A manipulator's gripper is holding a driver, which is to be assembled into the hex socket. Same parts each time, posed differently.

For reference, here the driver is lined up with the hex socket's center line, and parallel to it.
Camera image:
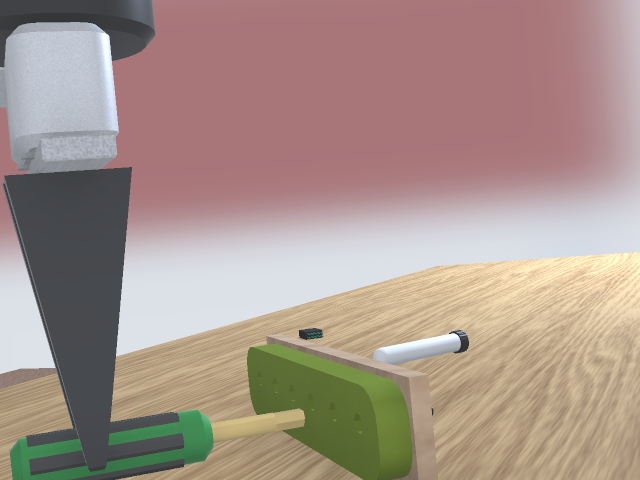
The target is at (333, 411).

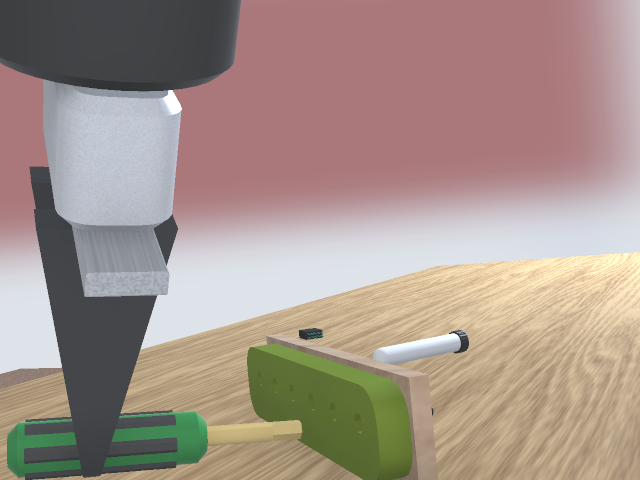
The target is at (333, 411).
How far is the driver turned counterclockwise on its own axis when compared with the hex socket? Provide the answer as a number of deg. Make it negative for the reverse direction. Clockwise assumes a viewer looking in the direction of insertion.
-9.5
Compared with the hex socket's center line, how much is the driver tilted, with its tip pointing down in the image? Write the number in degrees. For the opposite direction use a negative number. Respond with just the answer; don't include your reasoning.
5.7
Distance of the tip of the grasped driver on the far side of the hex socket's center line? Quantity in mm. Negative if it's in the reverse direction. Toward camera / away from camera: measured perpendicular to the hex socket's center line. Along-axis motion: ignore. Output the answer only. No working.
1.2
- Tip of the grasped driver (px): (300, 429)
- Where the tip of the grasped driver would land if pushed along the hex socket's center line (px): (334, 423)
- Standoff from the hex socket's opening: 12.0 mm

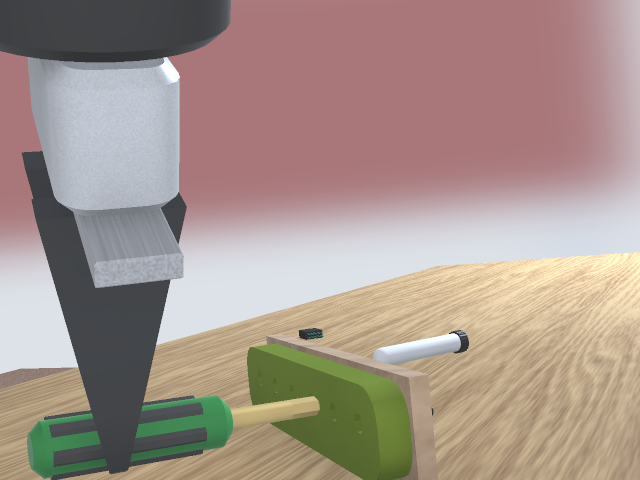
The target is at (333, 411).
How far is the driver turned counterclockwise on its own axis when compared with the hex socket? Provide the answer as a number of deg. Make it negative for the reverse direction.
-19.5
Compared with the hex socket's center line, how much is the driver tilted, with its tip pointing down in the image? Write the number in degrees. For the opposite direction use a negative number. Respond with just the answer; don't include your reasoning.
0.5
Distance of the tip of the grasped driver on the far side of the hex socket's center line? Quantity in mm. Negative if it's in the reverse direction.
-1.7
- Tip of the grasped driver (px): (316, 405)
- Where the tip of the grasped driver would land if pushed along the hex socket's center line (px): (333, 402)
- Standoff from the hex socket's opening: 6.1 mm

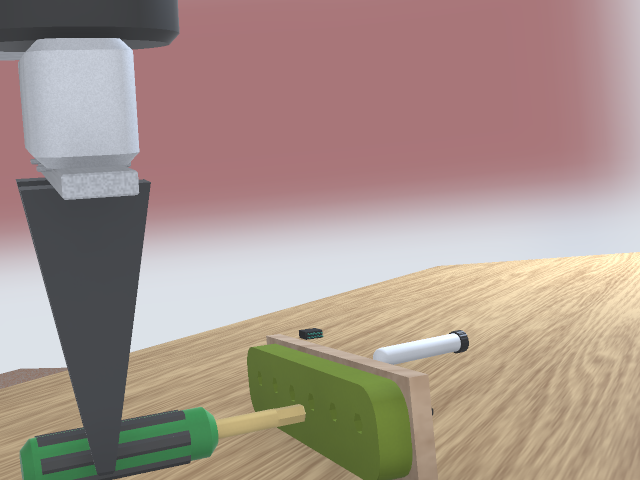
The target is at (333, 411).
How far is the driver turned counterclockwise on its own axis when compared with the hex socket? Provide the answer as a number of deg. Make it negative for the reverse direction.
-0.4
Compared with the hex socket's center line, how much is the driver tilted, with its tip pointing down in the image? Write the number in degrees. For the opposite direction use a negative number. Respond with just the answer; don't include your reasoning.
-1.3
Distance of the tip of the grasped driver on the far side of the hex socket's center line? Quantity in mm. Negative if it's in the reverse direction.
7.6
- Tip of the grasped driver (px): (302, 412)
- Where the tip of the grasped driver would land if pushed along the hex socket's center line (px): (325, 408)
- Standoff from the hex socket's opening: 8.2 mm

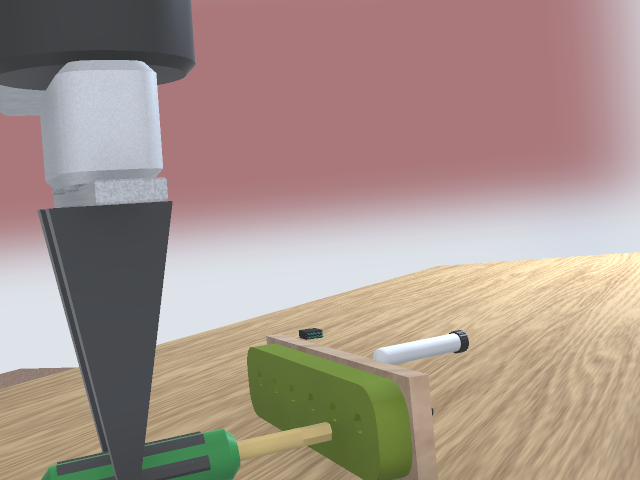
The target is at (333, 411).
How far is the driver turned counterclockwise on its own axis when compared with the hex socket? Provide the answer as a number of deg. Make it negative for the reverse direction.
-2.3
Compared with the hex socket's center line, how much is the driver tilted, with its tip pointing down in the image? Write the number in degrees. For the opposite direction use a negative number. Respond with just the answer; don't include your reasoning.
-2.3
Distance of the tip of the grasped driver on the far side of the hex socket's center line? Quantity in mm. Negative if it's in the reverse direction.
-1.9
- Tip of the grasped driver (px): (329, 430)
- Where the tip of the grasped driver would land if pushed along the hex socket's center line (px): (338, 429)
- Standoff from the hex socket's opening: 3.0 mm

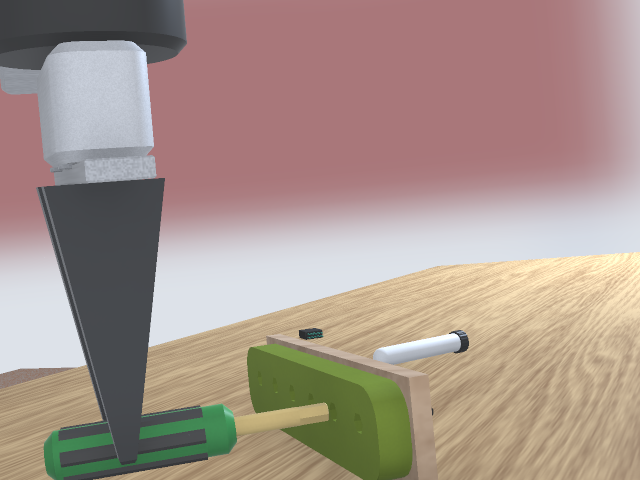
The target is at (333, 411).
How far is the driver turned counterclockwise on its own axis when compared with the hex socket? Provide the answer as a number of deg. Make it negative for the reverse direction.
-3.8
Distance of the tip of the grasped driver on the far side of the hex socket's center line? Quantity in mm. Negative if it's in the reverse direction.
1.5
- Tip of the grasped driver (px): (327, 411)
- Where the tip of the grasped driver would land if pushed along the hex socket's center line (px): (331, 410)
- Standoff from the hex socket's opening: 1.5 mm

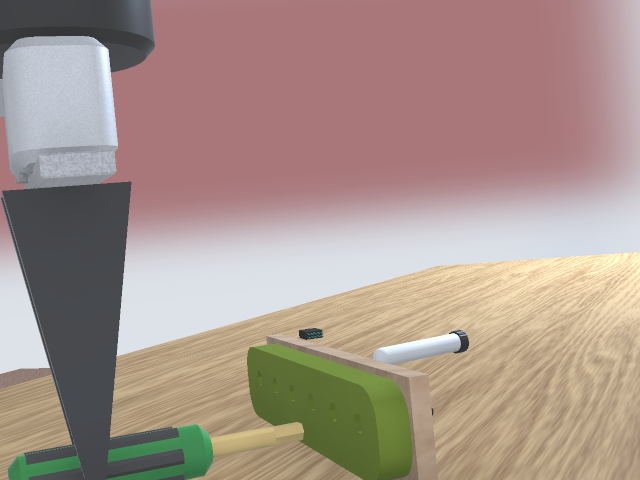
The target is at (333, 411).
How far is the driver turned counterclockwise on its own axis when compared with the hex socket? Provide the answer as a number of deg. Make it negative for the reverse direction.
0.0
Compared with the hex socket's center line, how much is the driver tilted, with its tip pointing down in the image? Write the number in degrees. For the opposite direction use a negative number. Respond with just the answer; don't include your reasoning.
-0.5
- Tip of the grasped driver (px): (301, 430)
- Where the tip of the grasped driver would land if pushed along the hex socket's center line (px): (334, 424)
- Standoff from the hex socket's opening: 12.0 mm
